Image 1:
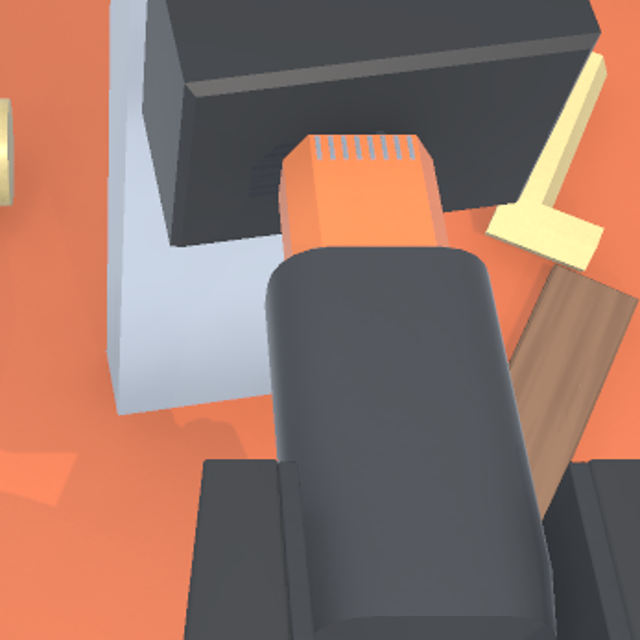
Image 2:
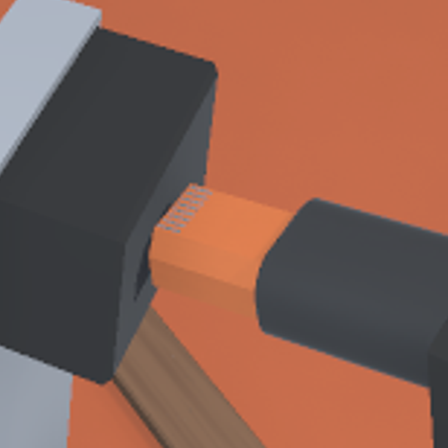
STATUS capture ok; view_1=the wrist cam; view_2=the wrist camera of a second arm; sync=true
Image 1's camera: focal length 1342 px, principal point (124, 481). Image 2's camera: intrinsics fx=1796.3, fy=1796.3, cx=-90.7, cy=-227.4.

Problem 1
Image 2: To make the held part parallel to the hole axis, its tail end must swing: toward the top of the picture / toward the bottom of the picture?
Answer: Down
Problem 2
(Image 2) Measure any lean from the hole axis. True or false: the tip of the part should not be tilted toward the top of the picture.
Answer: False
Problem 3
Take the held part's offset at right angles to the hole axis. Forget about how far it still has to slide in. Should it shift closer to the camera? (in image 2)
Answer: Yes
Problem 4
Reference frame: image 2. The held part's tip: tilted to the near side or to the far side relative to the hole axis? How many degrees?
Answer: 15 deg to the far side
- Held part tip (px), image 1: (356, 164)
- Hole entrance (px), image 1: (324, 163)
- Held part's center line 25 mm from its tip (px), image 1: (383, 348)
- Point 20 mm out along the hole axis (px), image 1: (368, 327)
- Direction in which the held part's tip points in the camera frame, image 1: [0.00, -0.82, 0.57]
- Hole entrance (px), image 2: (155, 245)
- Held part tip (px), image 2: (174, 228)
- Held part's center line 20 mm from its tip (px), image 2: (303, 268)
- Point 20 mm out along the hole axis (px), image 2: (291, 293)
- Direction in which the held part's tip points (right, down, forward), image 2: [-0.79, -0.12, 0.60]
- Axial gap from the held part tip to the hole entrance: 0.002 m
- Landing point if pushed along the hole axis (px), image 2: (162, 224)
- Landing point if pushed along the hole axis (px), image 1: (352, 150)
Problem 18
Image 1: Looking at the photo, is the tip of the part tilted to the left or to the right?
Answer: To the right.
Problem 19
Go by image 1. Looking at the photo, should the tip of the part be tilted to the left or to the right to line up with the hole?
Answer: To the left.
